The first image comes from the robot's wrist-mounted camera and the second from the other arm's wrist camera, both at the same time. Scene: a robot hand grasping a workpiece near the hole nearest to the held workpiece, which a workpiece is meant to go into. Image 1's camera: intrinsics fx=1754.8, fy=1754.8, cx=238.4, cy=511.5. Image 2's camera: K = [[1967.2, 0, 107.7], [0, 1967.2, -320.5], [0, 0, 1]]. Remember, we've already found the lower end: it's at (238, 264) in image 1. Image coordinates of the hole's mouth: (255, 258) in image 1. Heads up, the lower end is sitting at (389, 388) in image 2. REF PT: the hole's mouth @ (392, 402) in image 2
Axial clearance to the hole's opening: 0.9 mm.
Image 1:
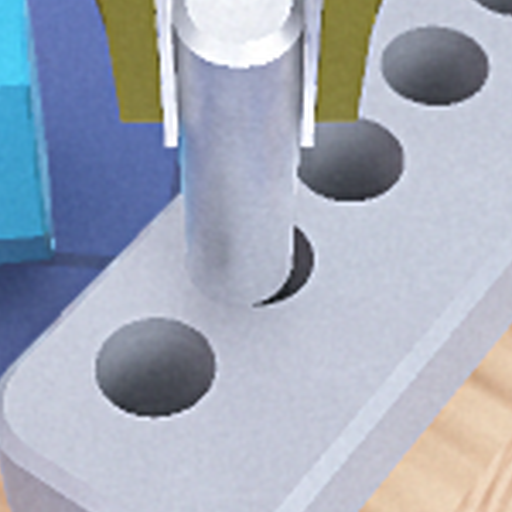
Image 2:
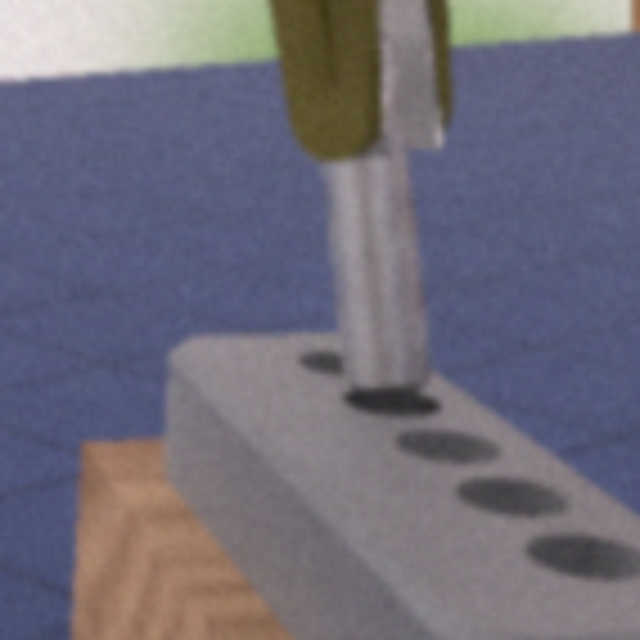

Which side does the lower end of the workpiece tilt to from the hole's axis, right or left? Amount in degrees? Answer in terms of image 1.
0.2 deg left
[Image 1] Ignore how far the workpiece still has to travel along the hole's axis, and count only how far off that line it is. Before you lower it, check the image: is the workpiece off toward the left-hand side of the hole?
Yes
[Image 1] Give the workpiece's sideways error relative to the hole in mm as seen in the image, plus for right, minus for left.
-1.6 mm
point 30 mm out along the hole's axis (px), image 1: (257, 20)
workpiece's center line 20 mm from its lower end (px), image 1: (238, 147)
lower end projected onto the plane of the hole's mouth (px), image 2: (388, 396)
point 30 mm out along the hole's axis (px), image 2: (402, 128)
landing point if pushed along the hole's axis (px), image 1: (238, 270)
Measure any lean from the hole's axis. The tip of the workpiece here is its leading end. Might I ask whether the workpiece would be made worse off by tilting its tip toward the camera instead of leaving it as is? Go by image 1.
No
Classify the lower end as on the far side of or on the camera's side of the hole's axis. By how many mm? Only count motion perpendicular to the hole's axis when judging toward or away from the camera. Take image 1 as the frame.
1.4 mm to the camera's side
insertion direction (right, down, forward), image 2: [-0.05, 1.00, -0.07]
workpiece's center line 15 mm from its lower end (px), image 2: (374, 250)
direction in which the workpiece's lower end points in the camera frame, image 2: [0.08, 0.98, -0.18]
